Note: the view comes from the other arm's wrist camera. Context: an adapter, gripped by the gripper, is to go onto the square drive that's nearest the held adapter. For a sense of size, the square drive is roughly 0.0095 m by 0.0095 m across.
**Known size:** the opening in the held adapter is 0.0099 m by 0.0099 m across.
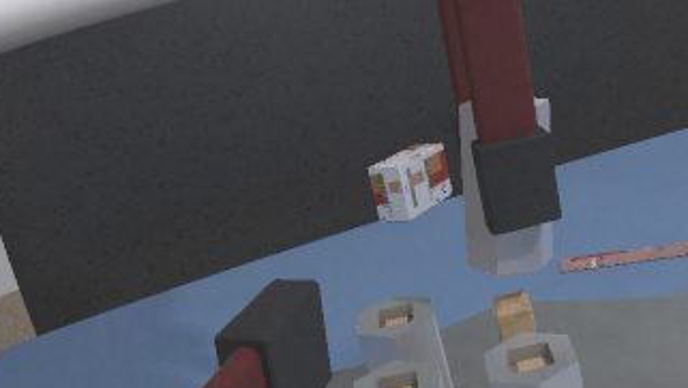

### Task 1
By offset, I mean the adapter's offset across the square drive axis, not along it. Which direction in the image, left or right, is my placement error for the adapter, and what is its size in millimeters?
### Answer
Right, 1.9 mm

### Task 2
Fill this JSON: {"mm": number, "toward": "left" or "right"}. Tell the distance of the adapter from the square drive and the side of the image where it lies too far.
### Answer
{"mm": 1.9, "toward": "right"}

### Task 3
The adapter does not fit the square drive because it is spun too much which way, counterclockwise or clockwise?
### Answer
clockwise

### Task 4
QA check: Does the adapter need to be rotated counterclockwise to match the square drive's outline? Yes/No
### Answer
Yes

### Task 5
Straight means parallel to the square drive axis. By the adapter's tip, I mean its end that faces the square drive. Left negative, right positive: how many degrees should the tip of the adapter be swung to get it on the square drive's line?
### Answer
8°

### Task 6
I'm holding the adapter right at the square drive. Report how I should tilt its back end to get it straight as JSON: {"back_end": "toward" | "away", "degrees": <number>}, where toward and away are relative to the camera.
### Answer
{"back_end": "toward", "degrees": 6}

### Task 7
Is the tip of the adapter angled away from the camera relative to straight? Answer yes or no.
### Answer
no

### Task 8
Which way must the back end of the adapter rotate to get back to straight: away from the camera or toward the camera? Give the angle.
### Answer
Toward the camera, 6°

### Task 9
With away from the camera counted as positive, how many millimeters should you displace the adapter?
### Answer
-4.4 mm
